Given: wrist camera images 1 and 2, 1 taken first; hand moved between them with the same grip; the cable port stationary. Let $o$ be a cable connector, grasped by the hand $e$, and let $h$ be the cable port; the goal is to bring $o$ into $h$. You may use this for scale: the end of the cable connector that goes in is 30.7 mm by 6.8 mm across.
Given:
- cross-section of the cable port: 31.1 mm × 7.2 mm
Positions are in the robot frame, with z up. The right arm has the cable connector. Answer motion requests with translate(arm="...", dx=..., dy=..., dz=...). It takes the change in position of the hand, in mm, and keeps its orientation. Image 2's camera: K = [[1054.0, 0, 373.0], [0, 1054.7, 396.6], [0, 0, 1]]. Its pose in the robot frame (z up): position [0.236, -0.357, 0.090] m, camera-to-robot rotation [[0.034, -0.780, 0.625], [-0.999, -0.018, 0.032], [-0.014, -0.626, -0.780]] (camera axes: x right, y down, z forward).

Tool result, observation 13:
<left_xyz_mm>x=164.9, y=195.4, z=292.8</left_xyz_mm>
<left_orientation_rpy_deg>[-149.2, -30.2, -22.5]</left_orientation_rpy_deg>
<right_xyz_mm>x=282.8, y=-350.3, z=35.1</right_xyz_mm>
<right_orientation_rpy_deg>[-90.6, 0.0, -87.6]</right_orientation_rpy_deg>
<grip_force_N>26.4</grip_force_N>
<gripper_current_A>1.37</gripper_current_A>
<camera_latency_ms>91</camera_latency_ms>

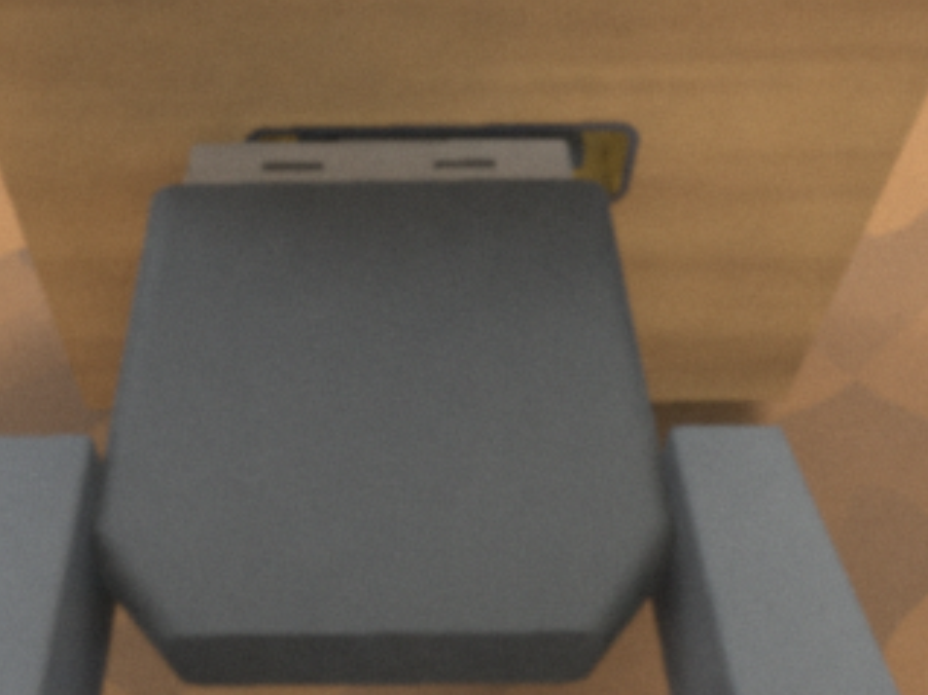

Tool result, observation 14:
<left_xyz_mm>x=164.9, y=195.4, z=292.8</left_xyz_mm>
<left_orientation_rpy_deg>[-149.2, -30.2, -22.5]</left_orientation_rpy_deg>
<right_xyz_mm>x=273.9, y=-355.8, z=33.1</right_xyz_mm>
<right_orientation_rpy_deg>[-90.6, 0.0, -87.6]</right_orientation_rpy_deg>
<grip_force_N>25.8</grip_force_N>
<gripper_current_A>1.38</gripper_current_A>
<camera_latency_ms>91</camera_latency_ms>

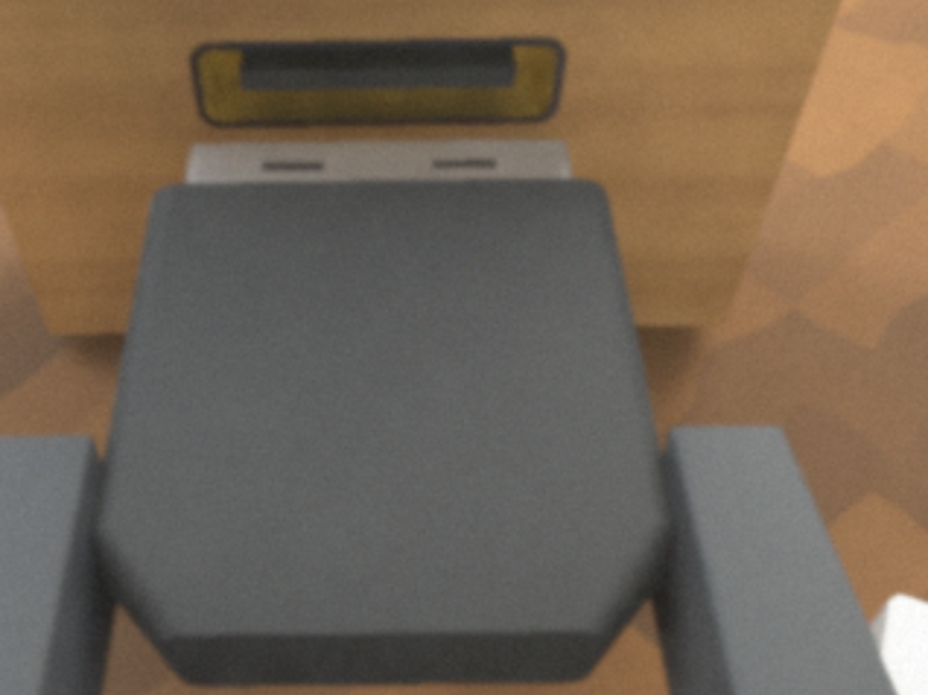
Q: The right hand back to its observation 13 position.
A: translate(arm="right", dx=8.9, dy=5.5, dz=2.0)

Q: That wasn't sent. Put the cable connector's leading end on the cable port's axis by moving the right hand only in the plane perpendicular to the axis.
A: translate(arm="right", dx=0.0, dy=0.0, dz=1.2)

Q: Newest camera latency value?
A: 91 ms
